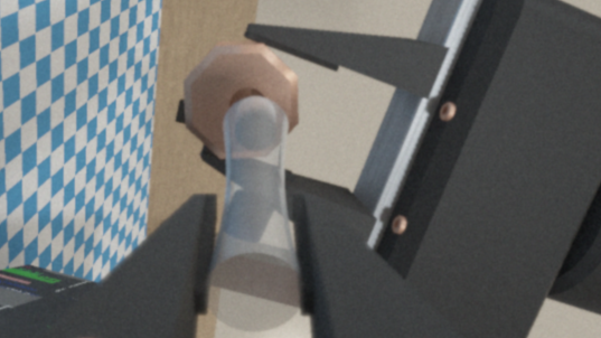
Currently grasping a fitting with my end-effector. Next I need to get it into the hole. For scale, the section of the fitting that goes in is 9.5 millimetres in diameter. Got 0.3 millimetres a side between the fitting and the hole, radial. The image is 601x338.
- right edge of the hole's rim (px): [267, 106]
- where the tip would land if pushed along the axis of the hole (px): [254, 104]
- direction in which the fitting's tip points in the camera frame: [0.01, -0.42, 0.91]
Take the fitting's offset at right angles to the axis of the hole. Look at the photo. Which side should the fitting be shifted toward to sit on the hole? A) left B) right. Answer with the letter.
A
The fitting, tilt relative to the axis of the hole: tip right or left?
right
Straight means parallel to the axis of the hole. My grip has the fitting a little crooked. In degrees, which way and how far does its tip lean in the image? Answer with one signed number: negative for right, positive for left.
-2°
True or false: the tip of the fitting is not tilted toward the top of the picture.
False
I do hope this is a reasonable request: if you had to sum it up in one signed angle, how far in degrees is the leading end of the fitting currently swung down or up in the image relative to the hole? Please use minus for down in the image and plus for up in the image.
+16°
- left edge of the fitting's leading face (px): [239, 111]
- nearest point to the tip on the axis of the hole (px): [249, 113]
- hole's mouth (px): [248, 106]
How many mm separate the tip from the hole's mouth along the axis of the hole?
Hard to tell when looking along the axis: roughly 10 to 28 mm. A look from the side would help.
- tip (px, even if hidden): [255, 111]
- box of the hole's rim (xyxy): [229, 87, 267, 124]
